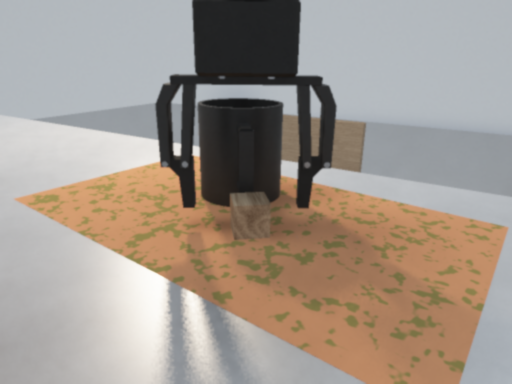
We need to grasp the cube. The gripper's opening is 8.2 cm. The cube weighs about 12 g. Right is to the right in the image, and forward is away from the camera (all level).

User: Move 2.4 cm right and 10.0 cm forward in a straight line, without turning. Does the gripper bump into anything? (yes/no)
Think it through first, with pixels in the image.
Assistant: Path of the gripper's tip: (246, 205) to (271, 170)
Height above the table: 1.7 cm to 1.7 cm
After 3.7 cm, a finger hits the mug at (211, 106).
Answer: yes
